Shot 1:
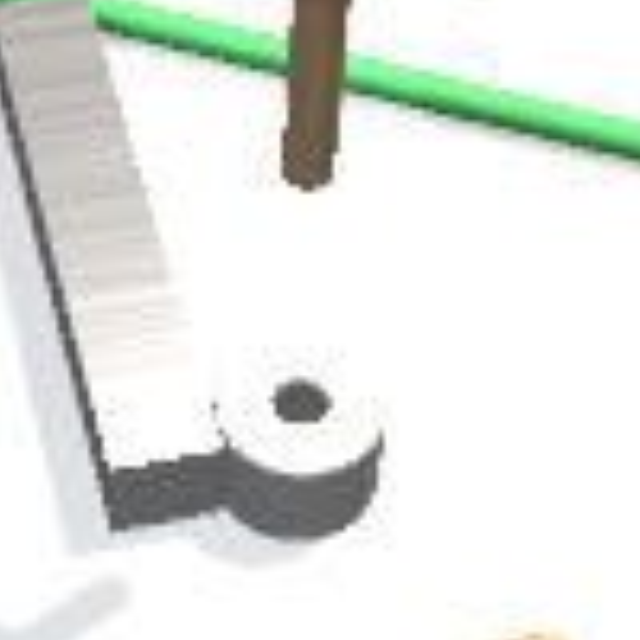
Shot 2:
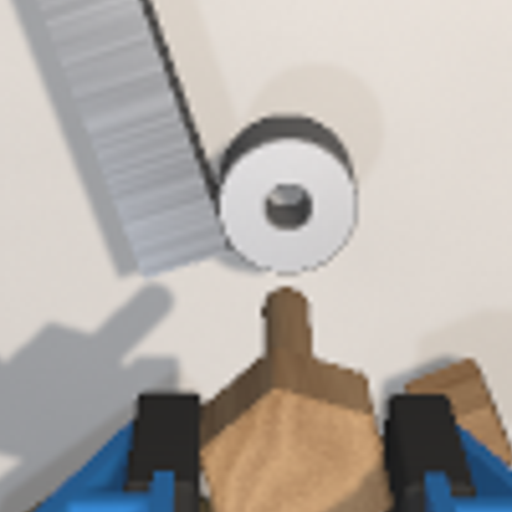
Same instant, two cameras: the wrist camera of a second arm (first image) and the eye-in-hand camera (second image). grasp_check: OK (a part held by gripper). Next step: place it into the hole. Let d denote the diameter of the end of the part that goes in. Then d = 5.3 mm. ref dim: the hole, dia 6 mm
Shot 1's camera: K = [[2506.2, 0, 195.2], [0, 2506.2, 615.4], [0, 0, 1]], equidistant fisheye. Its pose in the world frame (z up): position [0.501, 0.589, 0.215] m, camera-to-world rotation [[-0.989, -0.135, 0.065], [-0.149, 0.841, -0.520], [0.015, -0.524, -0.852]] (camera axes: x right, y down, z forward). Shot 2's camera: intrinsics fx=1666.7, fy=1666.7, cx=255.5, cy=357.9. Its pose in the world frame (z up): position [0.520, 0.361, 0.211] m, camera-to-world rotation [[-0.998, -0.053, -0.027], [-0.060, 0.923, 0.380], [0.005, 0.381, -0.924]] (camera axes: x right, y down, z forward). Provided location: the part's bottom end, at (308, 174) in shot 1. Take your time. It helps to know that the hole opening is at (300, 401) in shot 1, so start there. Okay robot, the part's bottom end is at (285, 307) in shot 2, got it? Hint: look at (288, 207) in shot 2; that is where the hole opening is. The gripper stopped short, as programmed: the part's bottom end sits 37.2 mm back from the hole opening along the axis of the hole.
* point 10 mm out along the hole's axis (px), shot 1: (305, 345)
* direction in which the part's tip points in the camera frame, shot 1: [-0.02, 0.52, 0.85]
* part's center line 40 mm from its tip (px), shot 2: (294, 461)
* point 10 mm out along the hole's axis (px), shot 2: (289, 230)
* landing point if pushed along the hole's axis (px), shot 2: (279, 209)
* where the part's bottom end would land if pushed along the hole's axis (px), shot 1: (290, 403)

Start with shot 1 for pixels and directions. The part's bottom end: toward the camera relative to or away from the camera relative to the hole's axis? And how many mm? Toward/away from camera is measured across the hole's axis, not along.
toward, 0.3 mm

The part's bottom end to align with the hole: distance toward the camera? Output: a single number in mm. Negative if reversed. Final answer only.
-0.3

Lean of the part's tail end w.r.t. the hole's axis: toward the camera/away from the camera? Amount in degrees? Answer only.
0 deg
